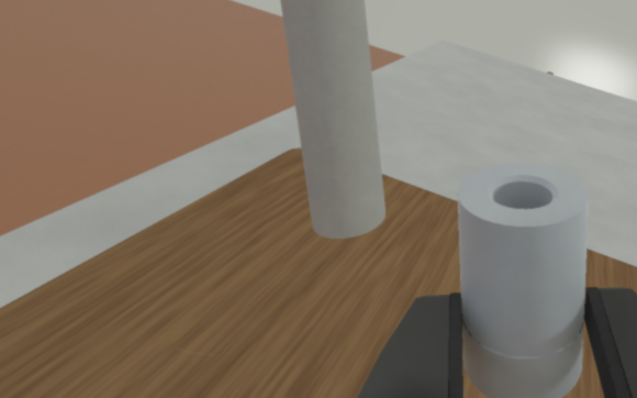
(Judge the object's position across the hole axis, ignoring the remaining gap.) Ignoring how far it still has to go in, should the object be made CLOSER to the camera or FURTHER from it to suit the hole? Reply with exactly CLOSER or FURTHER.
FURTHER
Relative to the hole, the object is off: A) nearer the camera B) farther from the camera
A
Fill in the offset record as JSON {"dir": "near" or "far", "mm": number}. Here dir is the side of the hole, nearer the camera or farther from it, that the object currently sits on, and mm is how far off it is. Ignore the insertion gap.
{"dir": "near", "mm": 16.8}
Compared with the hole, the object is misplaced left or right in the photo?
Left
